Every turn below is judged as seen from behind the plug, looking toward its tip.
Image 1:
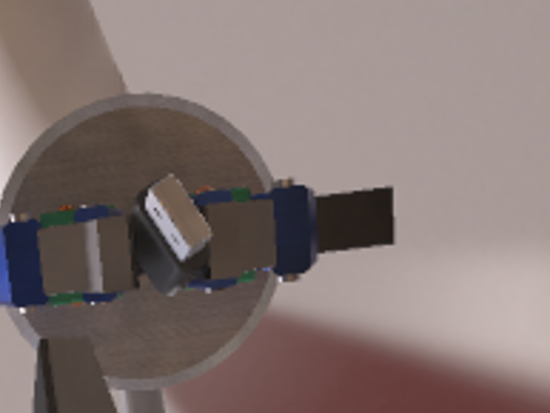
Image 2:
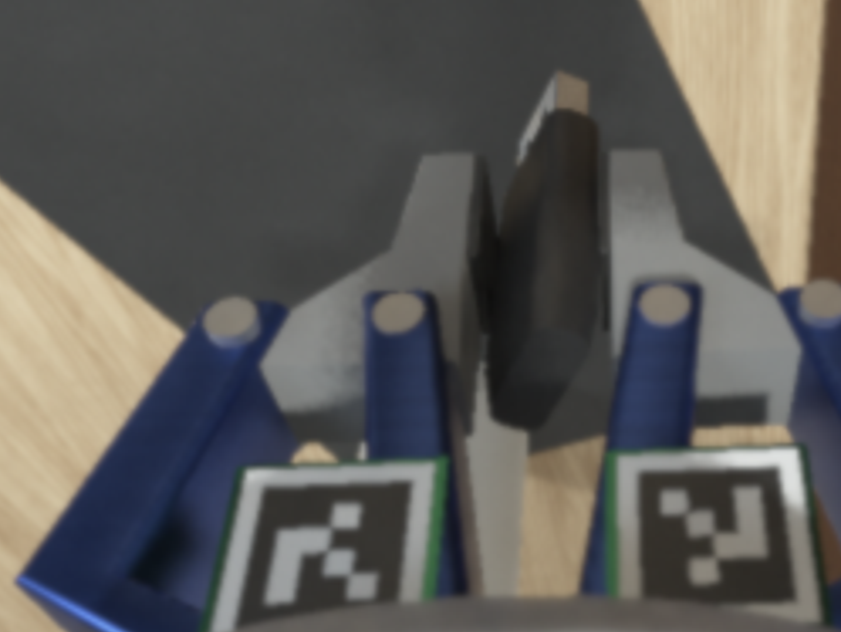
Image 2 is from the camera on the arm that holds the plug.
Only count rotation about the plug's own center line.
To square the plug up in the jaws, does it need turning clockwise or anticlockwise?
anticlockwise
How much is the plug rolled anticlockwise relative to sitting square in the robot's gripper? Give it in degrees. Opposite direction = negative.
-27
